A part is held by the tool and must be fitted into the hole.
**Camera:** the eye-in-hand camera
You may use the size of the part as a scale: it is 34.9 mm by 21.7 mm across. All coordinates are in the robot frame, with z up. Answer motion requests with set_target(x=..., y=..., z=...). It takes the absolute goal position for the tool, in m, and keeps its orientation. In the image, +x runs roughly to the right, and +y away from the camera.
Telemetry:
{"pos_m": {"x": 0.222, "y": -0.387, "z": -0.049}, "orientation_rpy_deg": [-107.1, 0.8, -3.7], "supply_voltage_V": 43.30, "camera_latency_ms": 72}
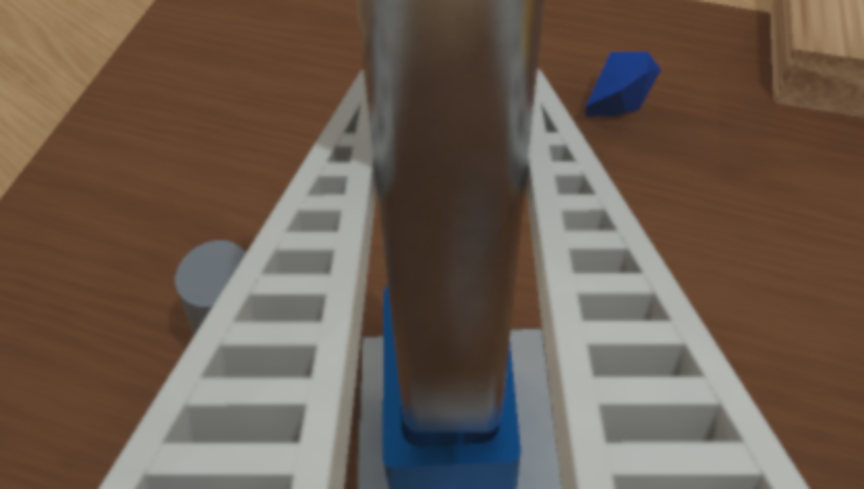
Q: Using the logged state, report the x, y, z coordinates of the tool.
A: {"x": 0.222, "y": -0.387, "z": -0.049}

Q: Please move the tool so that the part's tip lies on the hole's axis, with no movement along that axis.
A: set_target(x=0.221, y=-0.387, z=-0.049)

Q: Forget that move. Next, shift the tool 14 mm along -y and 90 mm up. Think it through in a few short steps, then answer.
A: Now at {"x": 0.222, "y": -0.387, "z": -0.049}
Move by {"x": 0.000, "y": -0.014, "z": 0.090}
x: 0.222 + 0.000 = 0.222
y: -0.387 - 0.014 = -0.401
z: -0.049 + 0.090 = 0.041
So: set_target(x=0.222, y=-0.401, z=0.041)
